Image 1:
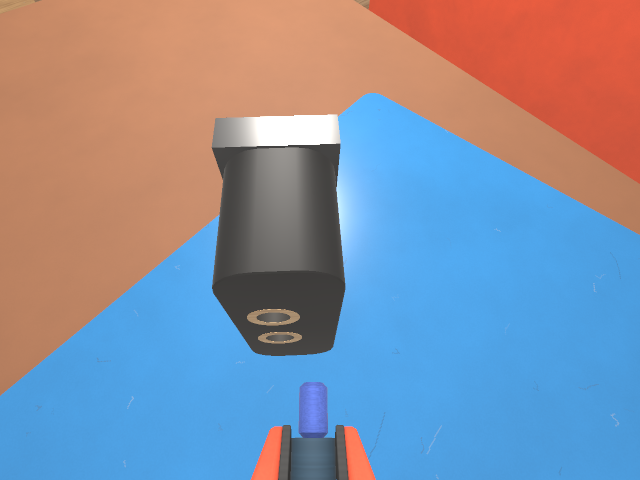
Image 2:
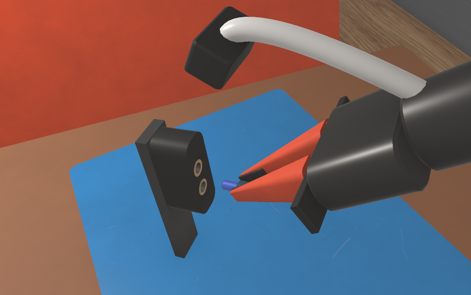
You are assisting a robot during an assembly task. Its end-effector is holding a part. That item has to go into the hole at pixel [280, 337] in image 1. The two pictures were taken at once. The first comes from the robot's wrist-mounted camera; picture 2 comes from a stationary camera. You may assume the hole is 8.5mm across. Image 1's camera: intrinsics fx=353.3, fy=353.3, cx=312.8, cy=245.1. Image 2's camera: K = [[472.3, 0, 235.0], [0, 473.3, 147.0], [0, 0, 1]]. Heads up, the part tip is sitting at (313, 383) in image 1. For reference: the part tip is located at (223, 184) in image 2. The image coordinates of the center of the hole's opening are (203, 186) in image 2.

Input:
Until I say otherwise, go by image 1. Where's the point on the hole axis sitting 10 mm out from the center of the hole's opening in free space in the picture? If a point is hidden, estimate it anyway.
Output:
(280, 372)
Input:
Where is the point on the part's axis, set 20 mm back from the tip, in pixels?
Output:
(313, 463)
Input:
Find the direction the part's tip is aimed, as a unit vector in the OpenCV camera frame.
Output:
[0.00, -0.88, 0.47]
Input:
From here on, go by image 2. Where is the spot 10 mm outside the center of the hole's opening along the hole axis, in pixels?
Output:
(214, 189)
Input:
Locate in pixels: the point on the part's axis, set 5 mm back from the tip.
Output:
(228, 185)
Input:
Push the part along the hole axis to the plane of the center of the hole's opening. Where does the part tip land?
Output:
(208, 181)
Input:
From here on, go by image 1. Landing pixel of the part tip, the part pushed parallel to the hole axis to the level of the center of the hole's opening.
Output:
(311, 339)
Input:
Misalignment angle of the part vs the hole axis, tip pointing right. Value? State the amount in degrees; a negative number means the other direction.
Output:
2
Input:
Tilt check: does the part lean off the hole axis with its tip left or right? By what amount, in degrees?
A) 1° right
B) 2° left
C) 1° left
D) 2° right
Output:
D
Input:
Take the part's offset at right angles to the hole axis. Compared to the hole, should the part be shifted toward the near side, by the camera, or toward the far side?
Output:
Toward the near side, 3.0 mm.
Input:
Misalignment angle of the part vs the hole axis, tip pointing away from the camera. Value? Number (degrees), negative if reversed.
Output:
-1
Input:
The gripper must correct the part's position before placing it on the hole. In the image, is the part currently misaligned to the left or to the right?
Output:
To the right
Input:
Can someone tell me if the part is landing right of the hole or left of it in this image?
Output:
It's landing right of it.
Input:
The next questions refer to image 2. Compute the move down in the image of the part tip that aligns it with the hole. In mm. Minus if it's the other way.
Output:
4.8
